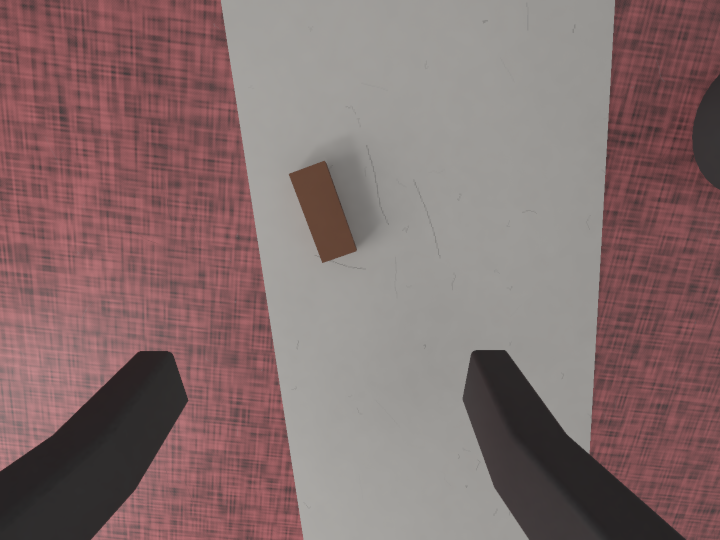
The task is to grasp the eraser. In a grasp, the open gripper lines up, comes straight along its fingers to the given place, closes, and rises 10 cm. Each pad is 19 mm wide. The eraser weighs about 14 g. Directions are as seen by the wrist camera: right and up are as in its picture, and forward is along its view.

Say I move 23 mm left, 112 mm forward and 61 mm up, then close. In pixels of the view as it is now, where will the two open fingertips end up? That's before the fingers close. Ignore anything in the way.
(244, 219) and (370, 218)

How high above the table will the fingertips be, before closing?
12 mm

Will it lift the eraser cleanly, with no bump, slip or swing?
Yes

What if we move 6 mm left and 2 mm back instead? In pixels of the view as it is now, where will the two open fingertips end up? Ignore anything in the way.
(155, 380) and (447, 379)

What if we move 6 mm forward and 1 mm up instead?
(192, 368) and (459, 367)

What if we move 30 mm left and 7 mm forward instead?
(91, 370) and (355, 369)

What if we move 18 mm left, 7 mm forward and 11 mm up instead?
(133, 333) and (397, 332)
